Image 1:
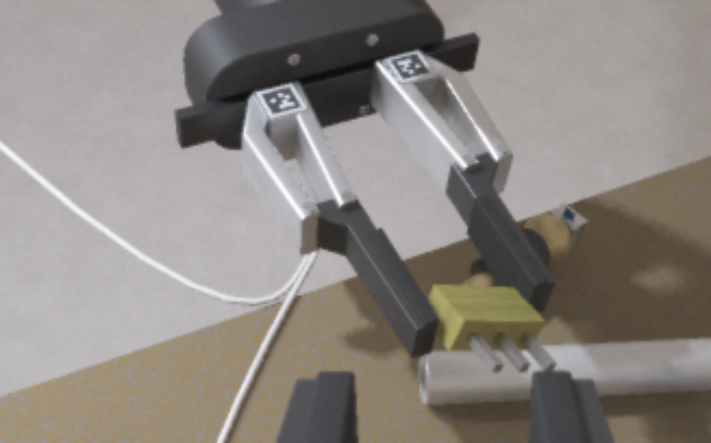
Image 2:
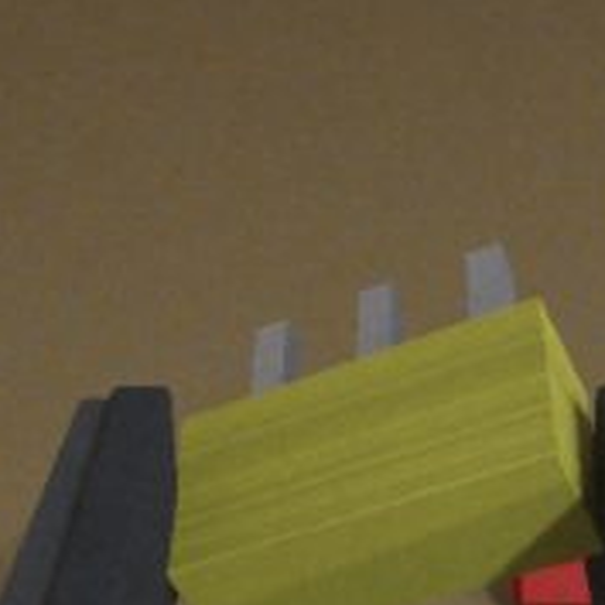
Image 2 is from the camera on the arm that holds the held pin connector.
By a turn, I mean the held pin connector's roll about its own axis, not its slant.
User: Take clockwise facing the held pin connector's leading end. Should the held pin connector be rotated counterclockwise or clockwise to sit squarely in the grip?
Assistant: Counterclockwise
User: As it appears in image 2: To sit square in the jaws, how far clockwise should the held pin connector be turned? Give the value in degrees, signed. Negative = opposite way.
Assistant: 24
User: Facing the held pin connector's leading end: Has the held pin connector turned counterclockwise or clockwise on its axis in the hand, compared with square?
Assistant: Clockwise
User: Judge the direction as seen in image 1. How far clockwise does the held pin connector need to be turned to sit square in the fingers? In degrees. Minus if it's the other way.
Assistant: -24
